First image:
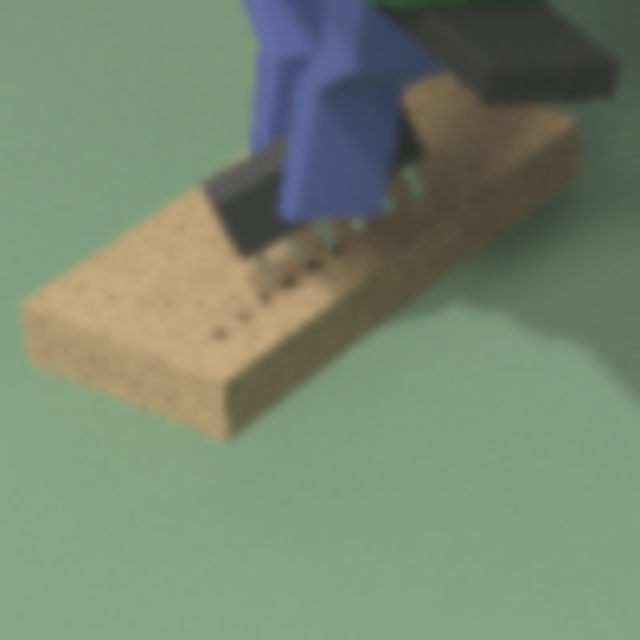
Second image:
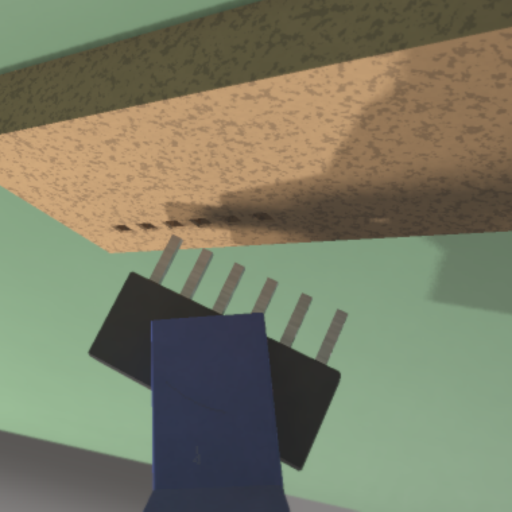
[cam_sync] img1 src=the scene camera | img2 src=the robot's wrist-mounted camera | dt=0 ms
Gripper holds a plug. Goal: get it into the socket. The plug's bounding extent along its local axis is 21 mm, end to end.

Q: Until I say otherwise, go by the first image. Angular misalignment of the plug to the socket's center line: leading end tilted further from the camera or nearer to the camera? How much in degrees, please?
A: 10° further

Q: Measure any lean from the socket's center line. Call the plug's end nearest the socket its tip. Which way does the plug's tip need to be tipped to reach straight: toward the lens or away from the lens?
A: Toward the lens, by 10°.

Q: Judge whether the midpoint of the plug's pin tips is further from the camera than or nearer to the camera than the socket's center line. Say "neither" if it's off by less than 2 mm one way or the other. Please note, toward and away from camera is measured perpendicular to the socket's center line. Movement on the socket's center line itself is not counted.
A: Further

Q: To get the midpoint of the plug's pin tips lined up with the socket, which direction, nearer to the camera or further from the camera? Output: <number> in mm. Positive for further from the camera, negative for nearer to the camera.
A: -4

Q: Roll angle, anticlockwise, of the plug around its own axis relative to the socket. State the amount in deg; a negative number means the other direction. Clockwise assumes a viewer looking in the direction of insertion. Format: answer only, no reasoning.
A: -27

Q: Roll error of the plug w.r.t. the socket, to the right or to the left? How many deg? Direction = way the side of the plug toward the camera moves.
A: 27° left

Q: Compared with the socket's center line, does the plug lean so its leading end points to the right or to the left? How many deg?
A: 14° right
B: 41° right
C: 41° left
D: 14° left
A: A

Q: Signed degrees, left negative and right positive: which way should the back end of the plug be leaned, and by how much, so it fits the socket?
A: +14°

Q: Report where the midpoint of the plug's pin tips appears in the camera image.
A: (344, 234)

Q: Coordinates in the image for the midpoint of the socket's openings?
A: (279, 290)

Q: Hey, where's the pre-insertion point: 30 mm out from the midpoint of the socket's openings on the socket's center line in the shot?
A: (262, 121)

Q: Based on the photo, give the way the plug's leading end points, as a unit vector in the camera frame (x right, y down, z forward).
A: [0.18, 0.75, 0.64]

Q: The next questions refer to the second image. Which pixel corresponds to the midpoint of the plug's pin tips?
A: (256, 273)

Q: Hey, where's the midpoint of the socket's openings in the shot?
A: (187, 224)

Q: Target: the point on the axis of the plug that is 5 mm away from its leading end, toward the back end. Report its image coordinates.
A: (241, 304)

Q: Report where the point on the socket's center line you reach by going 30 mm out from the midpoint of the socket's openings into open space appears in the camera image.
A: (146, 431)

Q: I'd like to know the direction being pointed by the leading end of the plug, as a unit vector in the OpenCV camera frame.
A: [0.47, -0.84, 0.26]

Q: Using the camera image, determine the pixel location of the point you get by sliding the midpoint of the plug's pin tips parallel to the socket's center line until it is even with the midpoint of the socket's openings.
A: (262, 233)

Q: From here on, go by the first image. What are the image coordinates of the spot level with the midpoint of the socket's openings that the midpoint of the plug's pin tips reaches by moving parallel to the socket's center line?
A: (347, 268)
